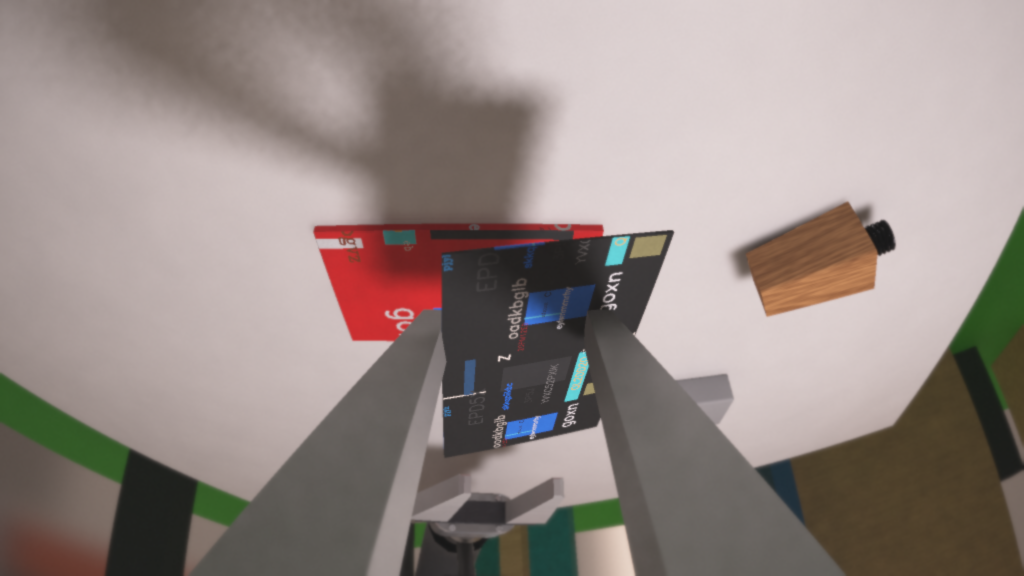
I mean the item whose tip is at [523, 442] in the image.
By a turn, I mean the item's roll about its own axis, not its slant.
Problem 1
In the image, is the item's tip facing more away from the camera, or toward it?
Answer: away

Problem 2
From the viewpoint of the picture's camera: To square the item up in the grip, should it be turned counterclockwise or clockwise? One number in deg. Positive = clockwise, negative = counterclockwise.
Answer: 16

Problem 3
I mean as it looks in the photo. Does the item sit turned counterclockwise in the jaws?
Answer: yes

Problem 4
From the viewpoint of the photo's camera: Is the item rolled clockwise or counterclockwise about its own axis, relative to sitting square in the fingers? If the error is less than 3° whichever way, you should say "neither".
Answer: counterclockwise

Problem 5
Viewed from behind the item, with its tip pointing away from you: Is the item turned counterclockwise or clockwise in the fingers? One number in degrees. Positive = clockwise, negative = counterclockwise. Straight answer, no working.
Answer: -16
